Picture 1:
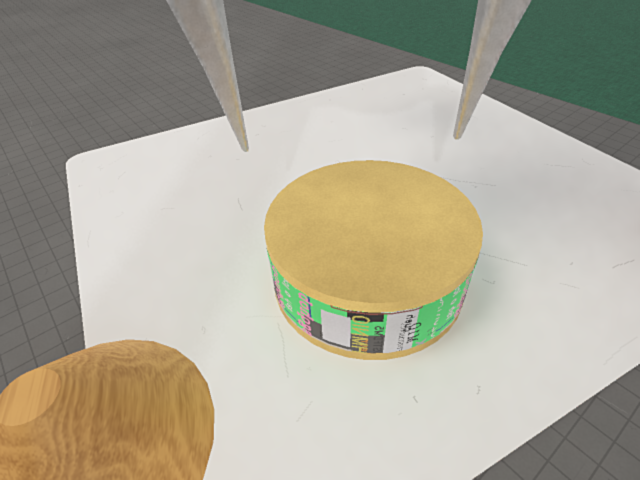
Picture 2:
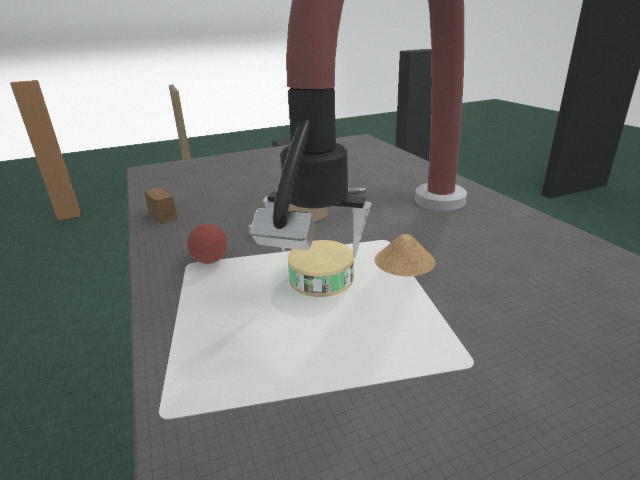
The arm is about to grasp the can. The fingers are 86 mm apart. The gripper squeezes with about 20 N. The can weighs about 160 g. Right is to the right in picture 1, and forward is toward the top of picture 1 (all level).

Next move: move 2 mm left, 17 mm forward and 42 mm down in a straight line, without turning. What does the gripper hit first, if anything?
Nothing
